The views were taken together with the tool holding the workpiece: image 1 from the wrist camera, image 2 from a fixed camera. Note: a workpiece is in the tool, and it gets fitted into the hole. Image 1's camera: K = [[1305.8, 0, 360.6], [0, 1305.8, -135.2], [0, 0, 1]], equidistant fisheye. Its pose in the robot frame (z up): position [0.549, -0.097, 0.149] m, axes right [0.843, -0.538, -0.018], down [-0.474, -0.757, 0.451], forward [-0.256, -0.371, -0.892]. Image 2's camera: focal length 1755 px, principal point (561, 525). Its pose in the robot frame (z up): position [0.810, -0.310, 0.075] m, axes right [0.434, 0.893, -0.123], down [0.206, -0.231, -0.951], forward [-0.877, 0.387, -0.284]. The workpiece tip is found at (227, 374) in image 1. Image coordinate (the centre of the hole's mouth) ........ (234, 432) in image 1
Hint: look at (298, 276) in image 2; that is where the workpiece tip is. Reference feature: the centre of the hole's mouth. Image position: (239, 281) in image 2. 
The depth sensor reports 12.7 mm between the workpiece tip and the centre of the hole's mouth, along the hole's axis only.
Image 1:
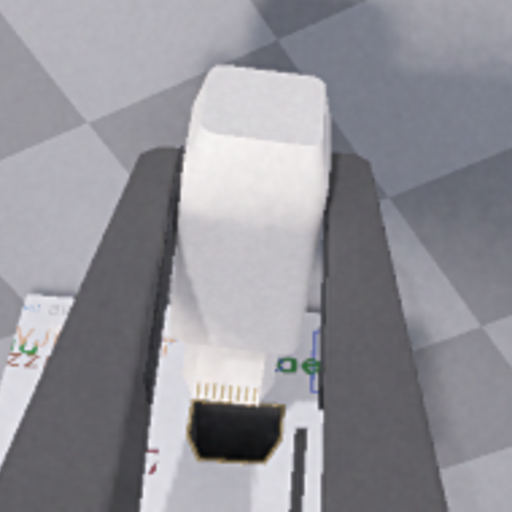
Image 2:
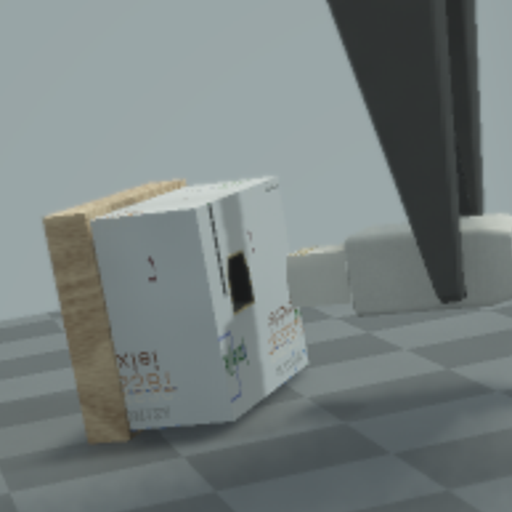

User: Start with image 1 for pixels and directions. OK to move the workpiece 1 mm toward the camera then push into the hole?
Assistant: No. Tilt the workpiece's rear end 7° left, pivoting on its tip. Then make that move, and guide it straight in.
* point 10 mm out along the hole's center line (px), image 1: (232, 389)
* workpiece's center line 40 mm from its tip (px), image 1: (256, 164)
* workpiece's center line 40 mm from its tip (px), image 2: (480, 260)
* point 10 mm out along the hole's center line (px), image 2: (285, 276)
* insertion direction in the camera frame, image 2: [-0.98, 0.08, 0.17]
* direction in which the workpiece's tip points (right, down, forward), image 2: [-0.96, 0.04, 0.29]
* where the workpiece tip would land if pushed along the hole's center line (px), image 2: (240, 283)
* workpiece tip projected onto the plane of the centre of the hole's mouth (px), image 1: (231, 429)
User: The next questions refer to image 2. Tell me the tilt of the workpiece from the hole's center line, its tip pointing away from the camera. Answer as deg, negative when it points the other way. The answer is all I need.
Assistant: 7
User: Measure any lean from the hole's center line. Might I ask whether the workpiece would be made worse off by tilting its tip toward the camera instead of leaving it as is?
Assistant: No
